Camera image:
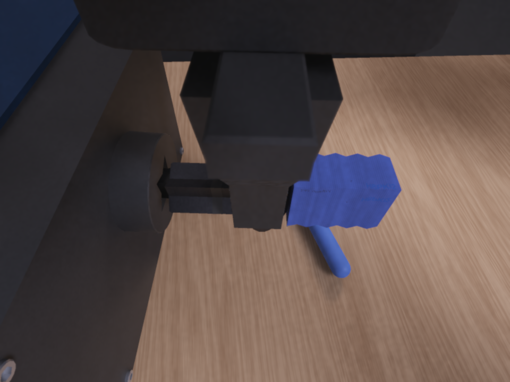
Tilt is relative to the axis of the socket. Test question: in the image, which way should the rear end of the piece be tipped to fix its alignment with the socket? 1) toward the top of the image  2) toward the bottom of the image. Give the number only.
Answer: 2
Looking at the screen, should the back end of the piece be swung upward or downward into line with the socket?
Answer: downward
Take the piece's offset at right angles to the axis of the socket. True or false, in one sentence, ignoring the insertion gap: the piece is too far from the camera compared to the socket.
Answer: False, it is not too far from the camera.
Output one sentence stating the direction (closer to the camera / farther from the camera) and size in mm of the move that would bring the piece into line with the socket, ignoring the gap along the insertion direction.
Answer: Move it 12 mm farther from the camera.
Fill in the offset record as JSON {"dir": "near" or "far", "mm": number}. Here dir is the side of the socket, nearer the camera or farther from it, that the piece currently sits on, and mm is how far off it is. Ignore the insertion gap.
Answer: {"dir": "near", "mm": 12}
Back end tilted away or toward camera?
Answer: toward
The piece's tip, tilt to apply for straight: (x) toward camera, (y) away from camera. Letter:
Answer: x
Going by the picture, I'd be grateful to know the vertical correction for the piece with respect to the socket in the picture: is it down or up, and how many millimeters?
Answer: Up, 1 mm
